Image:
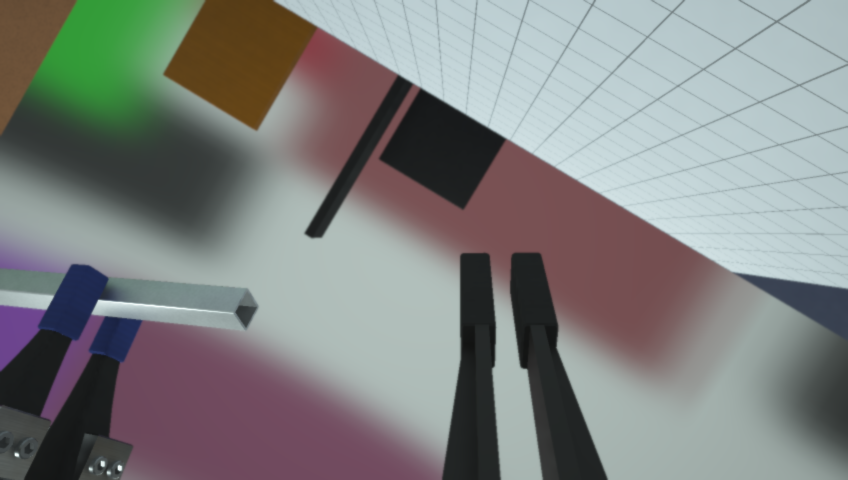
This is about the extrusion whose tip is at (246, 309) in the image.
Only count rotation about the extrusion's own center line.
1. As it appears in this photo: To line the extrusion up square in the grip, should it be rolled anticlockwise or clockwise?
Anticlockwise
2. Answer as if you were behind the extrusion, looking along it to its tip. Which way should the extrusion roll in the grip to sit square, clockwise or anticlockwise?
Clockwise
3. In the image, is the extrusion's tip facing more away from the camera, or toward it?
Toward
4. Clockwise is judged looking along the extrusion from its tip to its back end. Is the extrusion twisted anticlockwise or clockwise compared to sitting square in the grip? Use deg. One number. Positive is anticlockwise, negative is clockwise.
-14
